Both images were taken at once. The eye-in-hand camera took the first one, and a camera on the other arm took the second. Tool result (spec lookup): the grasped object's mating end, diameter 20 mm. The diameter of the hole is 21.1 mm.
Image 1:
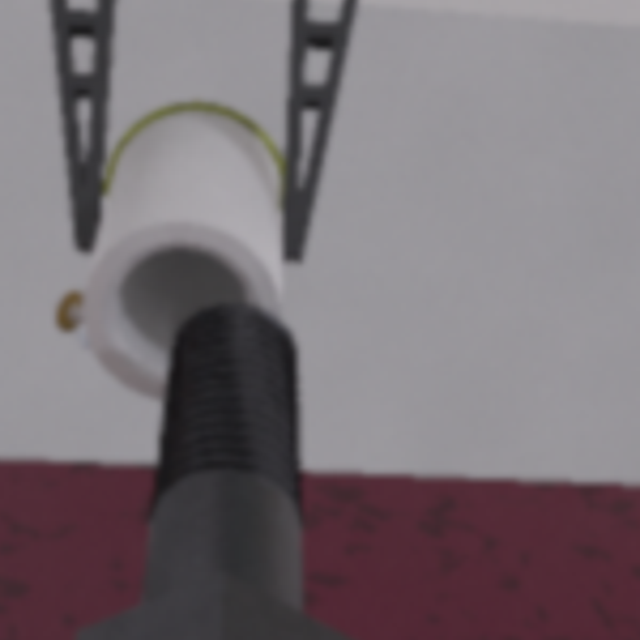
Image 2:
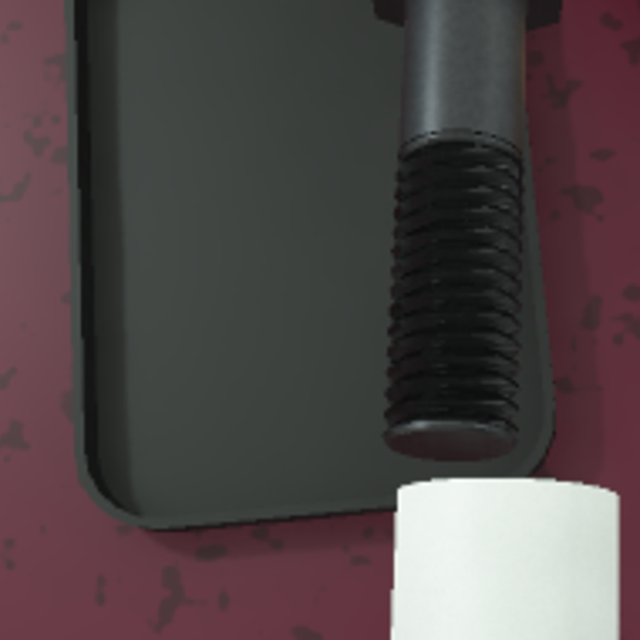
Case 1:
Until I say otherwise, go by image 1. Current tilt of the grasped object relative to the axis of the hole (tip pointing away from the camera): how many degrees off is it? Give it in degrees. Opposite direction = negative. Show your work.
Tip at x=233, y=356
50 mm back along its center line: x=224, y=557
If it were straight, that would be at x=224, y=533
The difference has a component of 23.8 px away from the camera
At about 6.86 px/mm, that's 23.8 / 6.86 = 3.5 mm
Its tail end leans asin(3.5 / 50) = 4° that way, so its tip points towards the camera
=> -4
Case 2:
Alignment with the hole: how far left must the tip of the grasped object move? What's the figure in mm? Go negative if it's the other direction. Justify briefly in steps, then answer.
Tip at x=233, y=356, hole at x=181, y=315
Gap along the axis ≈ 7.4 mm
Pushed straight in, it lands at x=234, y=335
Its miss has a component of 54.9 px right
Scale that way ≈ 6.46 px/mm
Offset = 54.9 / 6.46 = 8.5 mm
=> 8.5
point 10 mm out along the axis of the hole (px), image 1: x=178, y=343
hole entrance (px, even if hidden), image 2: x=507, y=495
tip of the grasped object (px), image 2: x=450, y=446
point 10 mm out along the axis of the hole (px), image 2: x=509, y=426
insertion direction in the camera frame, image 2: [-0.02, 0.97, -0.24]
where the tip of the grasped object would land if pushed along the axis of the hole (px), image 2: x=448, y=497
